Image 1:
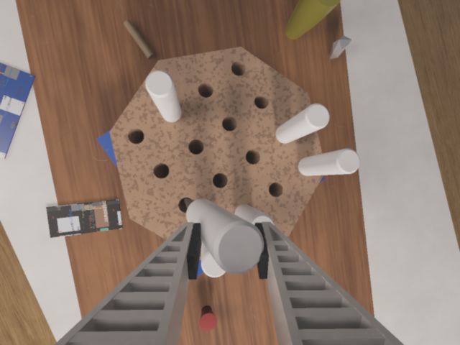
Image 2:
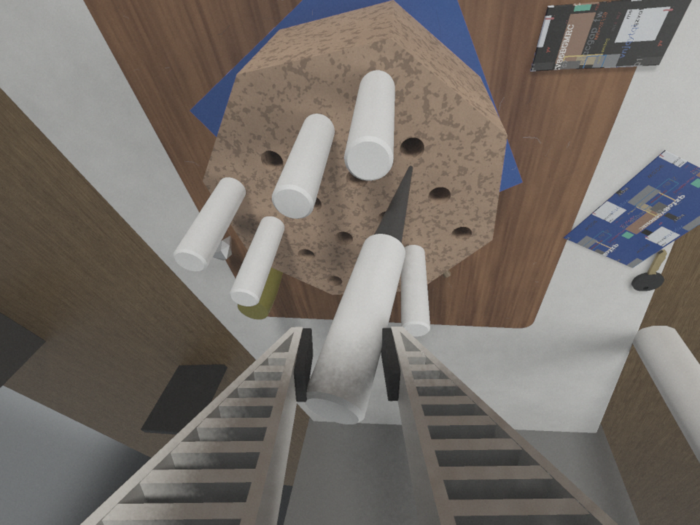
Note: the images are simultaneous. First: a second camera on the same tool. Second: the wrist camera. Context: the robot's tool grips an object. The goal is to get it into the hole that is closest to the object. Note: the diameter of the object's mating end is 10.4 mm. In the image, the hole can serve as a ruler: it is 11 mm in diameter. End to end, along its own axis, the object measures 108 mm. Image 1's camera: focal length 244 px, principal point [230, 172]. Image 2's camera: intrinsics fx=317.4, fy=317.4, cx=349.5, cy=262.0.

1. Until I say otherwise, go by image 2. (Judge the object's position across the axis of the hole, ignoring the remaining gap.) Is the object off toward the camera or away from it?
away
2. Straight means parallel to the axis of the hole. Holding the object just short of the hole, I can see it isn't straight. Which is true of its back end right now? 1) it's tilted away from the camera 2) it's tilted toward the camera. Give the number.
2
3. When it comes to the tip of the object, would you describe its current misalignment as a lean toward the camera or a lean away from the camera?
Away
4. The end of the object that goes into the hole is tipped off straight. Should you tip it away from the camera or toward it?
toward
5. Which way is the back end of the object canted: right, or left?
It's canted left.
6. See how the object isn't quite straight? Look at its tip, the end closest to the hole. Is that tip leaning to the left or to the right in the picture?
Right
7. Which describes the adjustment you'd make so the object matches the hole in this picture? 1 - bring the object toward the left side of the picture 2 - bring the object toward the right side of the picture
2
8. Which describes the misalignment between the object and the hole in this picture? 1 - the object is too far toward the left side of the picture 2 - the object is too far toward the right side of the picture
1
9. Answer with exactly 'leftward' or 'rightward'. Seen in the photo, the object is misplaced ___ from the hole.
leftward
